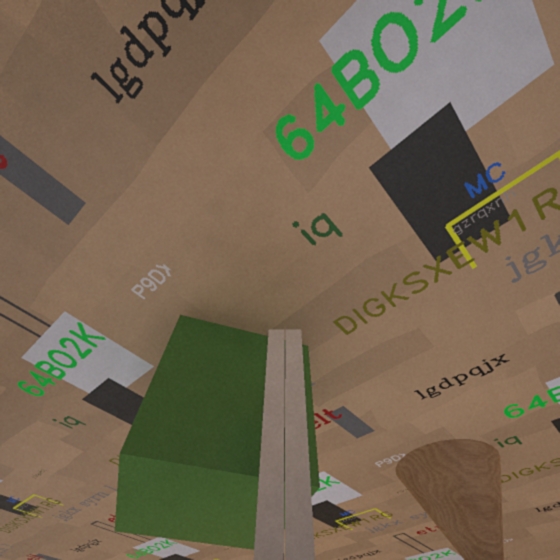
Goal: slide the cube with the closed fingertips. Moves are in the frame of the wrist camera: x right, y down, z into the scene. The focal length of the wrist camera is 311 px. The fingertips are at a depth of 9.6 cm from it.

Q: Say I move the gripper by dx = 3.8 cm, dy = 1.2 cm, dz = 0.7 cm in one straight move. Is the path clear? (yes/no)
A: yes
